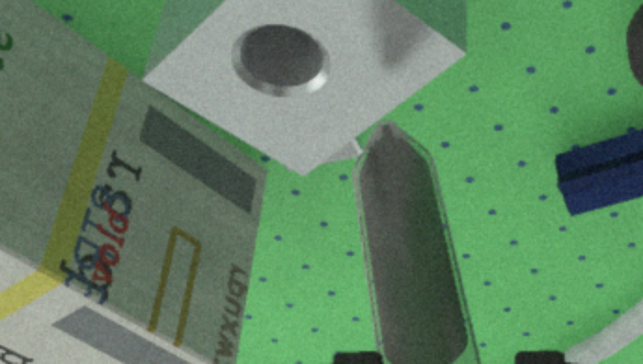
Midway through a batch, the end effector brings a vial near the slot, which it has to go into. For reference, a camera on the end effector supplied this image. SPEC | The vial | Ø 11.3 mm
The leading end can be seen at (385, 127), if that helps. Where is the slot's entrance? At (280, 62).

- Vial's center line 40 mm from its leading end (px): (425, 339)
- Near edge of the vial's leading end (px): (386, 119)
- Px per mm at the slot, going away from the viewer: 5.2
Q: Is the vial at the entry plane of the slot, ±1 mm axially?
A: No
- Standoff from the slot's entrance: 6.5 mm
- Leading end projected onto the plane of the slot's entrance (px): (388, 94)
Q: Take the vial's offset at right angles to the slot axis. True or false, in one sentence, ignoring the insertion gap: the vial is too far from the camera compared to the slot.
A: True, it is too far from the camera.
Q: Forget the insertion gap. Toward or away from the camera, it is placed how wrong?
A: Too far away from the camera
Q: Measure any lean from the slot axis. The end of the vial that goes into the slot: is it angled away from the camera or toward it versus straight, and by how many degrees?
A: Away from the camera, 10°
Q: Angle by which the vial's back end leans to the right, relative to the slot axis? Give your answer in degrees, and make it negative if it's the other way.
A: 8
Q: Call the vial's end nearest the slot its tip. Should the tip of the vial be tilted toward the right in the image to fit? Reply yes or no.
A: yes
